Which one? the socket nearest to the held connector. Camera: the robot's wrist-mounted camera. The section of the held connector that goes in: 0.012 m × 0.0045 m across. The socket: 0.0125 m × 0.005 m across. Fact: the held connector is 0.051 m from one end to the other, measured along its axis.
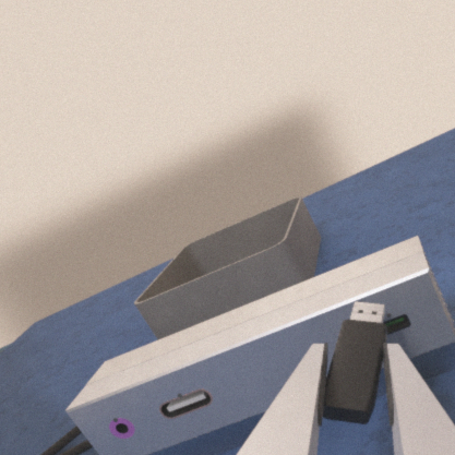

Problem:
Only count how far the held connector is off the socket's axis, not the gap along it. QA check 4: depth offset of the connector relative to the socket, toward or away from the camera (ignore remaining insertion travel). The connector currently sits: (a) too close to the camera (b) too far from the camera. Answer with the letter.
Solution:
a
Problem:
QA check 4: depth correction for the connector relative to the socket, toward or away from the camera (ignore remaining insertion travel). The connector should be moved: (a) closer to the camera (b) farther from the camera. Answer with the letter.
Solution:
b
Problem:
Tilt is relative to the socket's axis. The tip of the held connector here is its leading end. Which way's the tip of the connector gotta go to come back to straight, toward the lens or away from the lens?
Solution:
Away
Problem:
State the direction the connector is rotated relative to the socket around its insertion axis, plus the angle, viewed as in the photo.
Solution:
clockwise, 23.6°
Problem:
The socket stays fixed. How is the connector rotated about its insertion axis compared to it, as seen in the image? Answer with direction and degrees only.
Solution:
clockwise 23.6 degrees
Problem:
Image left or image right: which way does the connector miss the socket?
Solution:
Image left
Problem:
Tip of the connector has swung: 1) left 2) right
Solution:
2
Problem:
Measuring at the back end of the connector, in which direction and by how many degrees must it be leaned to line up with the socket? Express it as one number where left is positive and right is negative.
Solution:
-11.4°
